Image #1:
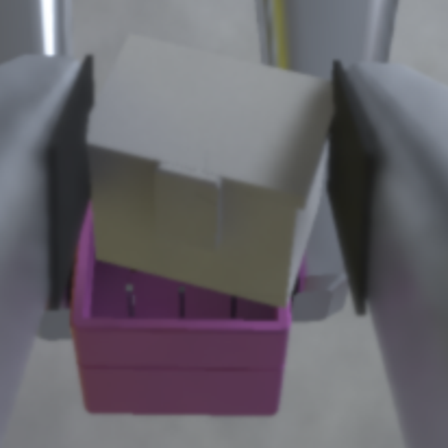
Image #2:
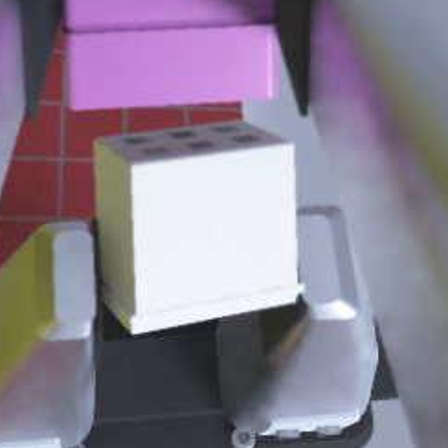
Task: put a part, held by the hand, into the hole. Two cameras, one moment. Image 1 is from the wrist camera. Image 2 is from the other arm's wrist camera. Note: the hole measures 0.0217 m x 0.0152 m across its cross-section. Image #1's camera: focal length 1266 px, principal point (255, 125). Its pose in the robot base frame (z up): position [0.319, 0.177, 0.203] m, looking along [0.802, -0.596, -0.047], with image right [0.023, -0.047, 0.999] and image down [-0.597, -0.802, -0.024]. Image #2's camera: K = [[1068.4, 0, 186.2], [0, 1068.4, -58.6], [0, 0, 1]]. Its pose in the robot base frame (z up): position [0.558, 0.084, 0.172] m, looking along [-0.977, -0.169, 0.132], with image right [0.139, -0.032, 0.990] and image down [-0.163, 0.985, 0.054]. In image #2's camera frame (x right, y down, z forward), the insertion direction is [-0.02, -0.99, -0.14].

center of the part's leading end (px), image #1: (210, 231)
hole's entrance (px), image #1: (182, 259)
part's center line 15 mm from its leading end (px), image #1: (212, 143)
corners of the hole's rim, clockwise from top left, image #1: (92, 201), (276, 204), (278, 321), (82, 318)
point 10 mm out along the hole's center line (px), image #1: (182, 213)
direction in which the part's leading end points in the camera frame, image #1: [-0.04, 0.66, 0.75]
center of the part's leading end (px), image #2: (191, 139)
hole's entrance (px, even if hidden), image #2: (166, 84)
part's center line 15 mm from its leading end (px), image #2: (195, 257)
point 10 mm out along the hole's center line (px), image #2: (168, 162)
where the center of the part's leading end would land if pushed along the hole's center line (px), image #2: (190, 81)
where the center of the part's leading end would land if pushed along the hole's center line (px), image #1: (209, 266)
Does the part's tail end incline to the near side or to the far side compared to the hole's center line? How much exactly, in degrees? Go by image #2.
near side, 5 degrees
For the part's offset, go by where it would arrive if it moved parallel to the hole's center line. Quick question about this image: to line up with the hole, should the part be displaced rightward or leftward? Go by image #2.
It should be displaced leftward.
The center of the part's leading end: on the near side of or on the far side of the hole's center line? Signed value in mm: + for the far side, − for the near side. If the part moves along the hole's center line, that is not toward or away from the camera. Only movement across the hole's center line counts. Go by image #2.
1.1
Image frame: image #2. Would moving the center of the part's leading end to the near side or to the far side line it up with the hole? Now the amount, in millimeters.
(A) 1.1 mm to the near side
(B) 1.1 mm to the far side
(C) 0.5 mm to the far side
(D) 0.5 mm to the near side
A
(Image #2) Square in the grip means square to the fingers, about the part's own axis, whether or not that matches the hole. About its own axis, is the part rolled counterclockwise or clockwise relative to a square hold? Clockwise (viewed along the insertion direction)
clockwise
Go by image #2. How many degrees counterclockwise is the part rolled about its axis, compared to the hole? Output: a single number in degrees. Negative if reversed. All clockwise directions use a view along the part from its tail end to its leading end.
-16
